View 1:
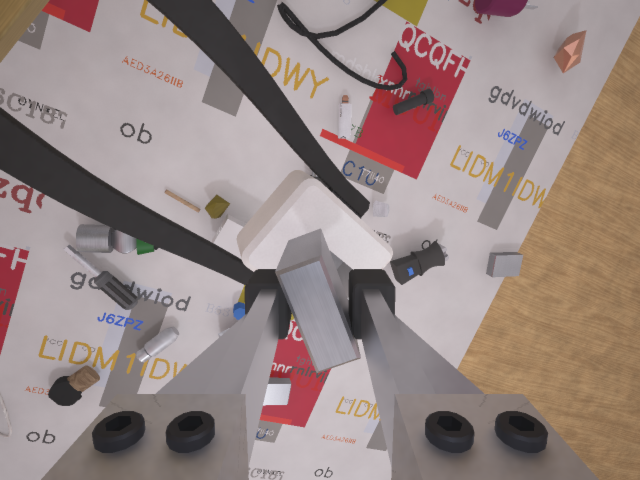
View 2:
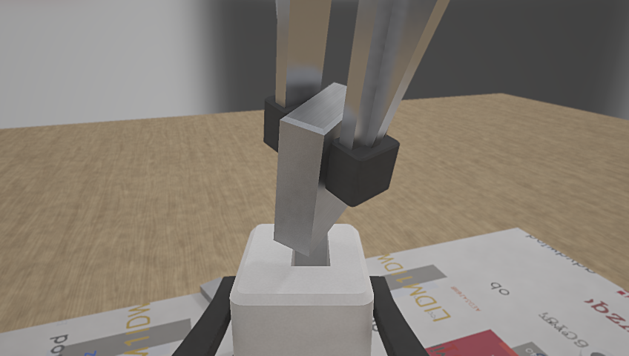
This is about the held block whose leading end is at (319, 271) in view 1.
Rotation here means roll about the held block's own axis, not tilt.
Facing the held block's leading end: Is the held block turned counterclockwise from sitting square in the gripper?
no
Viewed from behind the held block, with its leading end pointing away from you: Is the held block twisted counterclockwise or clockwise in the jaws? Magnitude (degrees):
counterclockwise, 21 degrees
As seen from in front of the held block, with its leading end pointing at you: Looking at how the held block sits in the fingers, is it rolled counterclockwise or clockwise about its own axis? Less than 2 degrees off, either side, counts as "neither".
clockwise
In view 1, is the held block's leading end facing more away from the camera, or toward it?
away
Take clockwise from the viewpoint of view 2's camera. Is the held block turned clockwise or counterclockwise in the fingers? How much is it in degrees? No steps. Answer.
counterclockwise, 21 degrees
